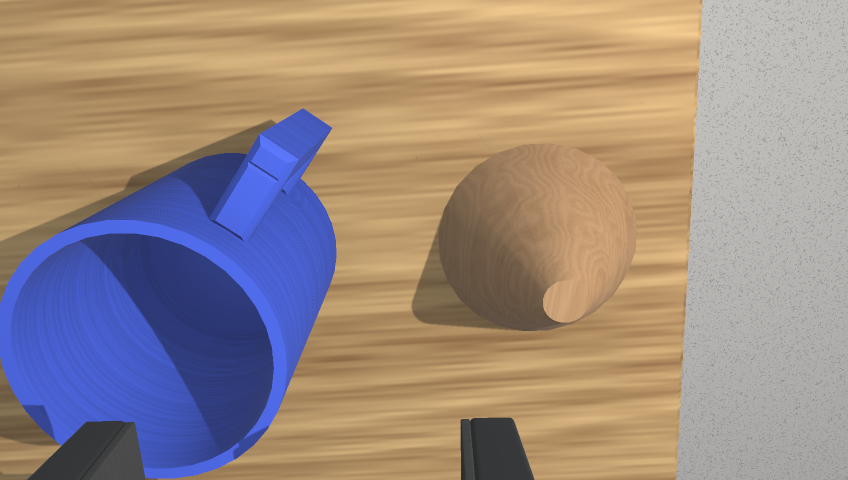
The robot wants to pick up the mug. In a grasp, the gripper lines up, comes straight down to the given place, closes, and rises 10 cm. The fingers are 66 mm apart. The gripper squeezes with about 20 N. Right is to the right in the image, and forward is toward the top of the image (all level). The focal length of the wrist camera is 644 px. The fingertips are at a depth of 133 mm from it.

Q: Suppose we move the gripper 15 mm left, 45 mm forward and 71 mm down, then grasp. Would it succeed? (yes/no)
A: no
